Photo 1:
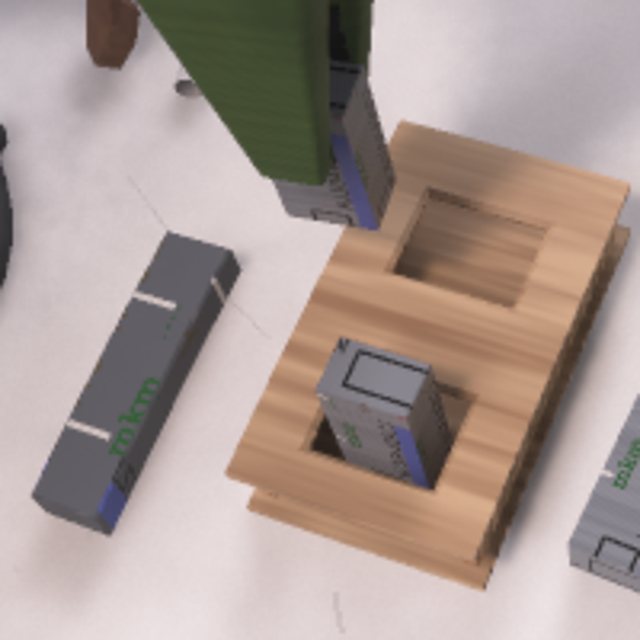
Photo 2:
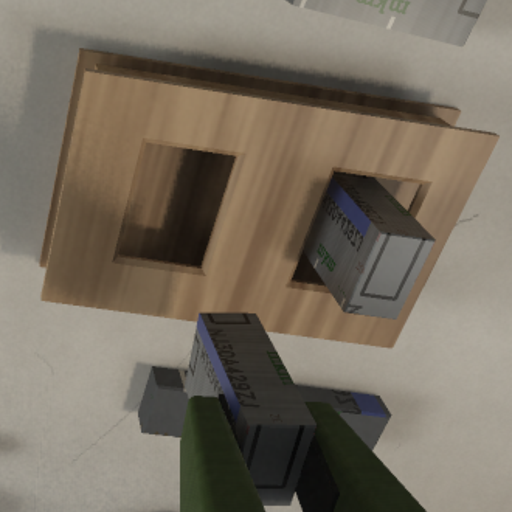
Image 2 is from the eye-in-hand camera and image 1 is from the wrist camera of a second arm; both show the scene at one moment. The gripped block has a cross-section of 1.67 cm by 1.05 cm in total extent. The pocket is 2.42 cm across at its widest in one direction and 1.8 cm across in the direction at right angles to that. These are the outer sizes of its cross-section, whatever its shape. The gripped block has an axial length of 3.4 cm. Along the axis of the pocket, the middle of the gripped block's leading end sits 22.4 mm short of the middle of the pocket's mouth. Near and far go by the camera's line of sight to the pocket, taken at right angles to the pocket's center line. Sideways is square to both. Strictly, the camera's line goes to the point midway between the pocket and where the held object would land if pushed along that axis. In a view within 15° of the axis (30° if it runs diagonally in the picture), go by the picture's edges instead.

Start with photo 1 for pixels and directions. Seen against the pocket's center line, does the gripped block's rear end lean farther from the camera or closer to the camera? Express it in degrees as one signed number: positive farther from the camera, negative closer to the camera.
-2
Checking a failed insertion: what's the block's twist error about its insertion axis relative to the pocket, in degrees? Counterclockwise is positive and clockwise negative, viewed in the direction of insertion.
7°
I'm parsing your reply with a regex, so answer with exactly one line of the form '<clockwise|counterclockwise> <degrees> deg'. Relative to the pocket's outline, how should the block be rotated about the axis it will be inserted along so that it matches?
clockwise 7 deg
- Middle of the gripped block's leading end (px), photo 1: (342, 198)
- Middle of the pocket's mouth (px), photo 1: (469, 247)
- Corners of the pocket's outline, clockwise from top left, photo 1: (428, 192), (547, 226), (512, 306), (390, 270)
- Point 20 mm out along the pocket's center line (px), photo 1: (458, 188)
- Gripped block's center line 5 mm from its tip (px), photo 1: (336, 183)
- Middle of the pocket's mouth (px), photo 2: (176, 210)
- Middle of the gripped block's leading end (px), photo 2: (218, 350)
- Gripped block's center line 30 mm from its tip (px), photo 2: (263, 451)
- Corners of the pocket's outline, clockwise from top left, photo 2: (147, 144), (239, 158), (202, 270), (118, 259)
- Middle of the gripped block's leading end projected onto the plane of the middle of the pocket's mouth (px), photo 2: (197, 293)
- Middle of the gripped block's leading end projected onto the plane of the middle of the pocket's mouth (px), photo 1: (363, 264)
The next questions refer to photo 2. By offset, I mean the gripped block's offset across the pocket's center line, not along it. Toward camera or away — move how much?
20 mm toward the camera.
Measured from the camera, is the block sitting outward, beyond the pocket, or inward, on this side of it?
Outward
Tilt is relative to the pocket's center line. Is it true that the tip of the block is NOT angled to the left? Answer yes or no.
no
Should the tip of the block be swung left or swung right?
It should be swung right.
